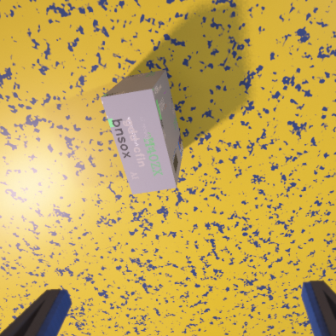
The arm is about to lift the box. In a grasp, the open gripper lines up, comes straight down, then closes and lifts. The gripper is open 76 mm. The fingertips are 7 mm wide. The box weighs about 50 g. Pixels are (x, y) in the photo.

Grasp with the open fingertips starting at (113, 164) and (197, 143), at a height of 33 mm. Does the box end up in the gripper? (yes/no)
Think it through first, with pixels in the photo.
Way in: clear.
The fingers overlap it by 47 mm from their tips.
Width at the pads: 34 mm
Once gripped, the pads press on it about 5° from head-on.
Weight: about 50 g
Center of mass: (150, 128), 25 mm horizontally from the middle of where it's gripped
The pads can hold that.
Answer: yes
